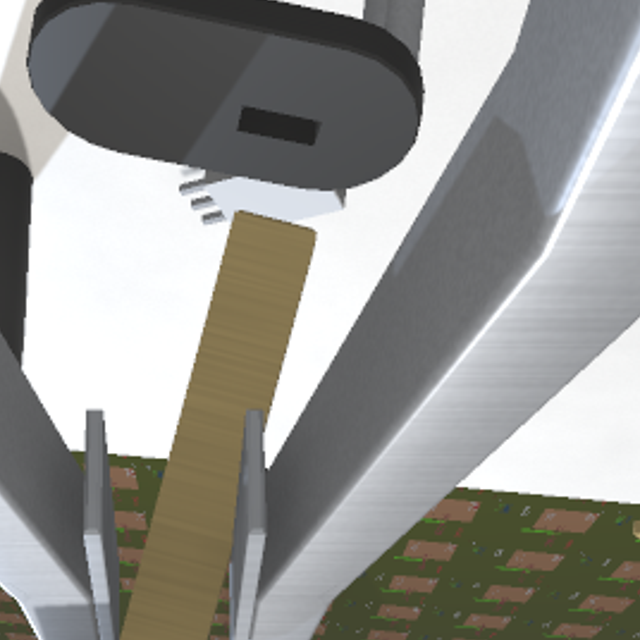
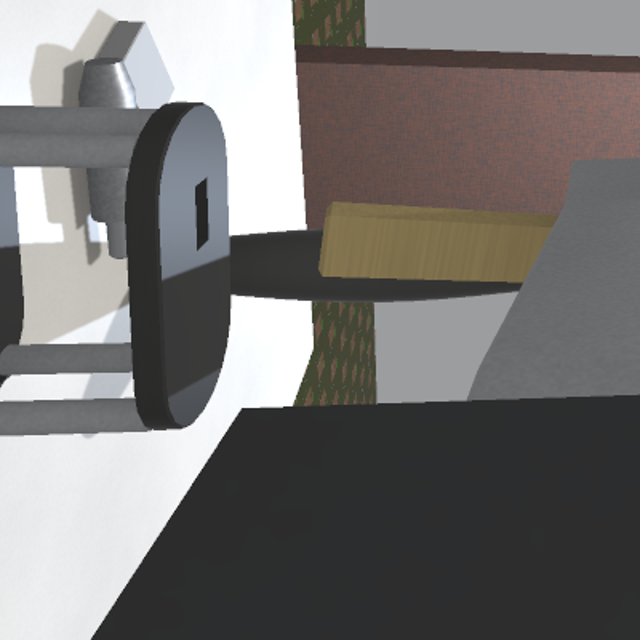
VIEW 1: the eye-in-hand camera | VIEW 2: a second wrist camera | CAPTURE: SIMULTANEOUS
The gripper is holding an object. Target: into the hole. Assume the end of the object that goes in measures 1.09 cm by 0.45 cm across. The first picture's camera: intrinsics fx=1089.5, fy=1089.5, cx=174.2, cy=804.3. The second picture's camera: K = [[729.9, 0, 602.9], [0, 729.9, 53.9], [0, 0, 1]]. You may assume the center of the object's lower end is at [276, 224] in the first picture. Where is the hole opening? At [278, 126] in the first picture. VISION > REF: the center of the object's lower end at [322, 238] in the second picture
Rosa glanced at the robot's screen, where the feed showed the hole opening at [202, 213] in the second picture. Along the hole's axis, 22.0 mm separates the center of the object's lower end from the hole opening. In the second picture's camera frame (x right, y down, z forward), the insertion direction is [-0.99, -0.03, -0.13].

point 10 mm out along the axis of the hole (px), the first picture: [270, 191]
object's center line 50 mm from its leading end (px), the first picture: [174, 601]
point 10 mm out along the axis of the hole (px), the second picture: [264, 214]
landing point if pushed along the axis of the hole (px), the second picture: [174, 238]
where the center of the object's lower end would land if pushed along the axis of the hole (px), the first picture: [295, 70]
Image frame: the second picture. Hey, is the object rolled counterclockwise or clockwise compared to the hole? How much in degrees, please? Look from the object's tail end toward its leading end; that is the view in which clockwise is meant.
counterclockwise, 7.1°
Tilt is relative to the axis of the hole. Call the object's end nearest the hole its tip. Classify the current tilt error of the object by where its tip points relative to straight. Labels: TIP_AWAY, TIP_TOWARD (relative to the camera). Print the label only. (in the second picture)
TIP_TOWARD
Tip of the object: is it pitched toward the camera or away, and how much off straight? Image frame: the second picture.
Toward, 11.7°
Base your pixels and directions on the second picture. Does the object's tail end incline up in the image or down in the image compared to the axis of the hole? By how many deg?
down, 2.8°
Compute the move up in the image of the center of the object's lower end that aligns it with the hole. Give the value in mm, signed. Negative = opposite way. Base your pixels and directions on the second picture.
3.9
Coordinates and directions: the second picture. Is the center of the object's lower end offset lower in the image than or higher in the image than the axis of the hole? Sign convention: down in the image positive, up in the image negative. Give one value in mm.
3.9
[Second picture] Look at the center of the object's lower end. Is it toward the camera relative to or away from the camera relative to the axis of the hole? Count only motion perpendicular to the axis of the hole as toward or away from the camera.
toward
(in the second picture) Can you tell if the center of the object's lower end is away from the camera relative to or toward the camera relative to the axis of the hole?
toward
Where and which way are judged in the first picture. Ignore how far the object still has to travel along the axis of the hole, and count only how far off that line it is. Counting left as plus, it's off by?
-1.3 mm
